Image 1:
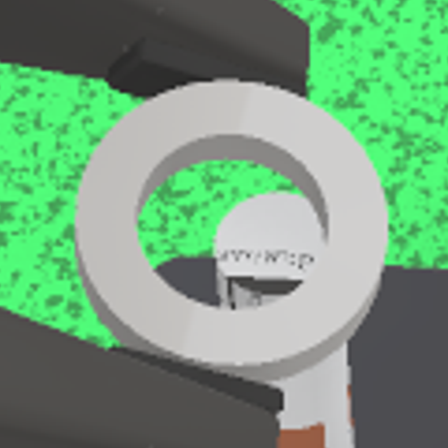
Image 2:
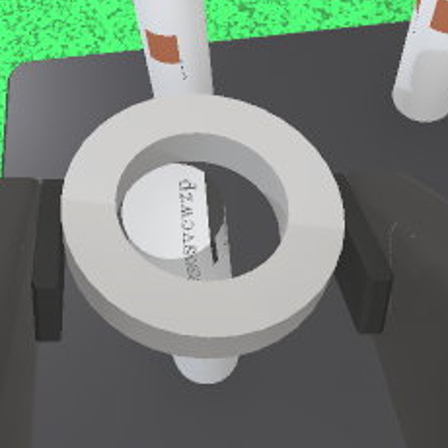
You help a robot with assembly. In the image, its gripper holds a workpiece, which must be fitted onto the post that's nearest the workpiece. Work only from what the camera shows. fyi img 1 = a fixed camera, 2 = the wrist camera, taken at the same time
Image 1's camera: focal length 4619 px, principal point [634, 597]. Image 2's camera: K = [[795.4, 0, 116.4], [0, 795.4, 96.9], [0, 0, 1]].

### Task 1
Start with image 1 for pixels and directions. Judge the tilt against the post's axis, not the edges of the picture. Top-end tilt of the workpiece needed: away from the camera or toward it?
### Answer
The top end needs tilting 10.4° away from the camera.
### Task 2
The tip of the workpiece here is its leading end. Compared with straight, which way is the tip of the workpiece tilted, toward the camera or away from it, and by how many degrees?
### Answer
Away from the camera, 10.4°
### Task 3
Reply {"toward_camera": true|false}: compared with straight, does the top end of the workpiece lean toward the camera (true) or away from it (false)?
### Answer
{"toward_camera": true}
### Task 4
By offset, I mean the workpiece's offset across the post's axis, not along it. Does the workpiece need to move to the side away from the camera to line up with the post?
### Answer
Yes
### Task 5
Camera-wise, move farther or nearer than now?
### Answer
Farther
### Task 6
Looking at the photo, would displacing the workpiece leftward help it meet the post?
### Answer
No
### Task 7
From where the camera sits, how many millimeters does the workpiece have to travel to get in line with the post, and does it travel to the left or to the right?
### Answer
4.2 mm, to the right
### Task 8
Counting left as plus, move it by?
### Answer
-4.2 mm
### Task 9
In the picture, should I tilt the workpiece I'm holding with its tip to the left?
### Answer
No
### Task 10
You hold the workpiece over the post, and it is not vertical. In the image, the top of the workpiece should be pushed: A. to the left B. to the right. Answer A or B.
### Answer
A
